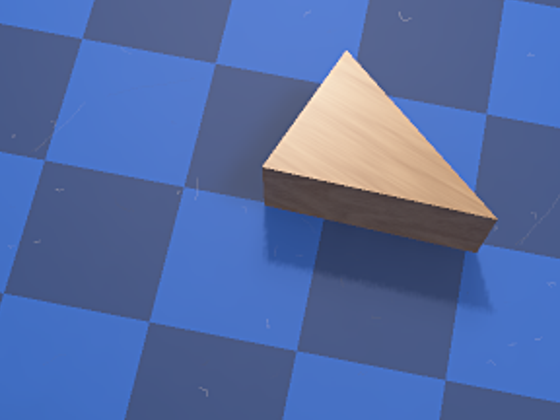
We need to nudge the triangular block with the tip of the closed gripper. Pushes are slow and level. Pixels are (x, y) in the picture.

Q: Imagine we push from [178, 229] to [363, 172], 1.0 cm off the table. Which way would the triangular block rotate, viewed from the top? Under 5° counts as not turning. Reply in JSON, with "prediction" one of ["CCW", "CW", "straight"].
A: {"prediction": "CW"}
